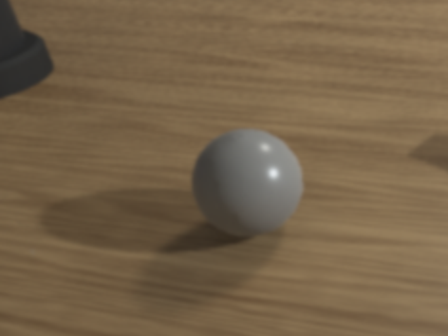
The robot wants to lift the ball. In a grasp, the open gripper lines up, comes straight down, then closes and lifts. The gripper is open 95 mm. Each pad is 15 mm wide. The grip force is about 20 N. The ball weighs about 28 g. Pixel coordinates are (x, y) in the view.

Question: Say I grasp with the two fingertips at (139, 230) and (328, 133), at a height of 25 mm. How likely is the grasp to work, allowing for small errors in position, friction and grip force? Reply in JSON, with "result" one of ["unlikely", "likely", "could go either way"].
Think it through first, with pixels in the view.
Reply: Way in: clear.
The fingers overlap it by 20 mm from their tips.
Width at the pads: 43 mm
Once gripped, the pads press on it about 10° from head-on.
Weight: about 28 g
Center of mass: (248, 182), 2 mm horizontally from the middle of where it's gripped
The pads can hold that.
Answer: {"result": "likely"}
